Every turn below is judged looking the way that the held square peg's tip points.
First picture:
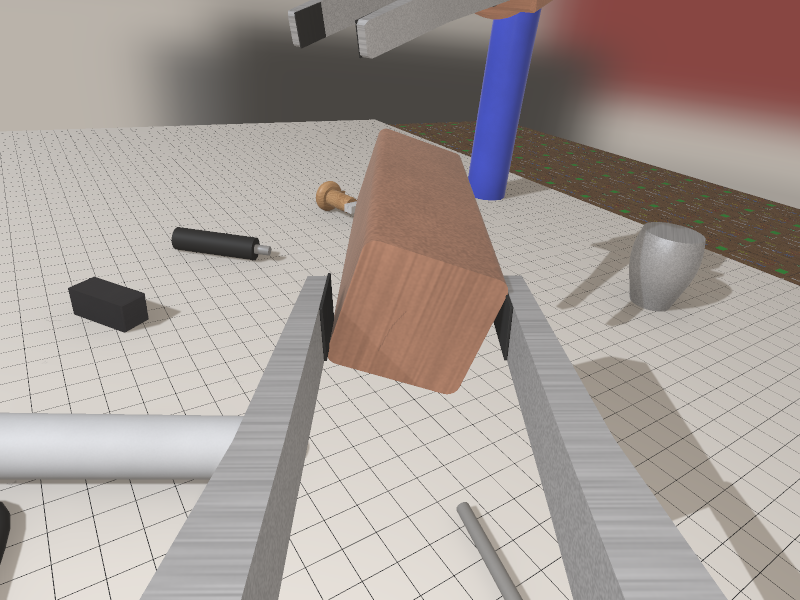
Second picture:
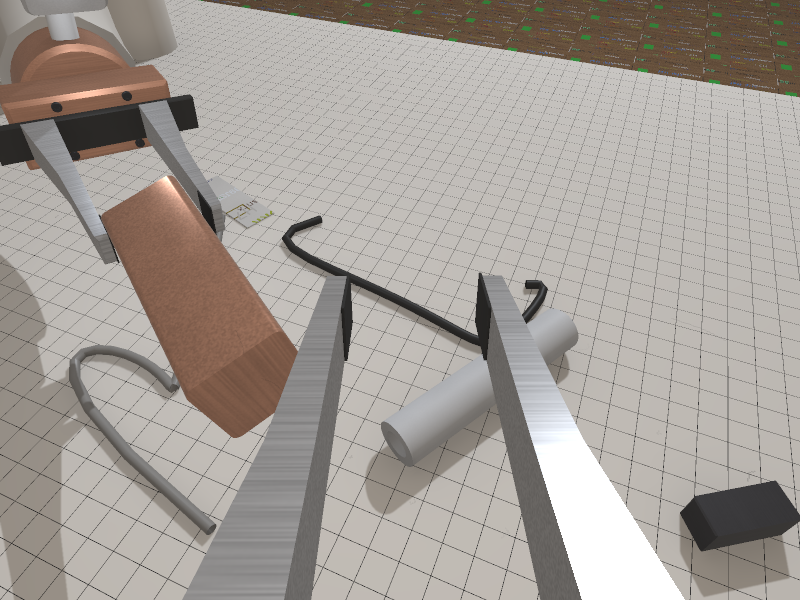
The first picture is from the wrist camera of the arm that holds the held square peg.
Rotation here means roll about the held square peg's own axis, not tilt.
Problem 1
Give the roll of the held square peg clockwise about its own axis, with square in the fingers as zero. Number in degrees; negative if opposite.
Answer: 20

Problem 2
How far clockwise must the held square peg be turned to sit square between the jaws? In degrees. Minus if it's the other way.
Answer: -20

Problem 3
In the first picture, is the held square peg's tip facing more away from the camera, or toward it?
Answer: Away
